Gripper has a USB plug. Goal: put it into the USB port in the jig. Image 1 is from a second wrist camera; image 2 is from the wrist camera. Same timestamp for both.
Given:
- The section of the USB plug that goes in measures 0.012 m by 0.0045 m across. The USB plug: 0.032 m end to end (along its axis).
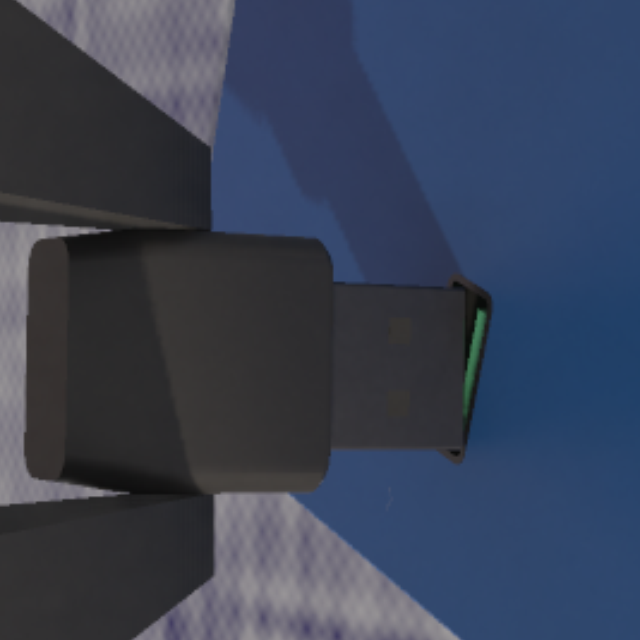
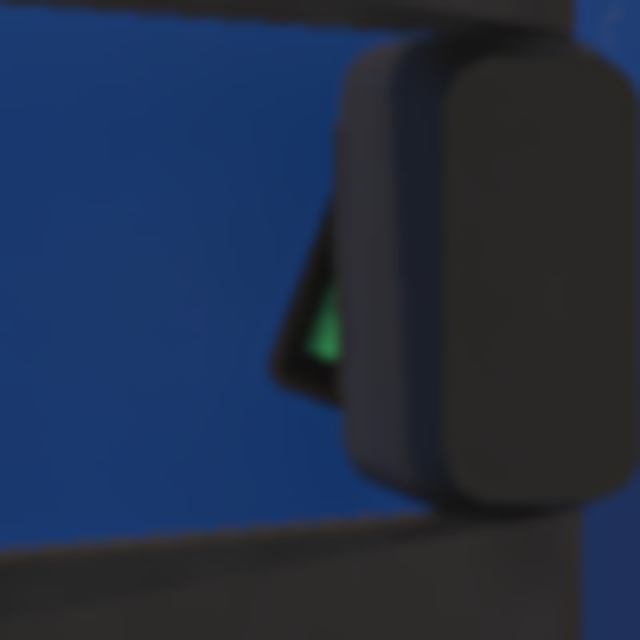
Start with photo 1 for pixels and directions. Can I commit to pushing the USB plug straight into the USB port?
Not yet. Tilt the USB plug's rear end 3° down in the image and 2° closer to the camera, pivoting on its tip. Twist it 21° clockwise, as seen from its rear end. Then push it straight in.
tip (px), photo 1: (450, 369)
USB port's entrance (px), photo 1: (456, 368)
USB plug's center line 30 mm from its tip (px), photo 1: (67, 359)
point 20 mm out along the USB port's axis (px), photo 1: (215, 377)
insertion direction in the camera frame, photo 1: [0.80, -0.03, 0.60]
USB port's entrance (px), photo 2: (384, 257)
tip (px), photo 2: (385, 257)
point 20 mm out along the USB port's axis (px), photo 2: (458, 244)
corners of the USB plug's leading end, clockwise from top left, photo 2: (332, 118), (437, 119), (438, 394), (333, 396)
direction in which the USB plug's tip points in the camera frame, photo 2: [-0.38, -0.03, 0.92]
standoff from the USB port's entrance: 0.5 mm
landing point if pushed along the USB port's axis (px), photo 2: (384, 257)
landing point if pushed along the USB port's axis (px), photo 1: (456, 368)

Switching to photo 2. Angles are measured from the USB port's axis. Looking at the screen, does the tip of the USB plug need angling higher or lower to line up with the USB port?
Lower

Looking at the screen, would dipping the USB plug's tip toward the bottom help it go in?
Yes

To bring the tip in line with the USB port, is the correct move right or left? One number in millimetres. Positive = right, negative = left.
0.0
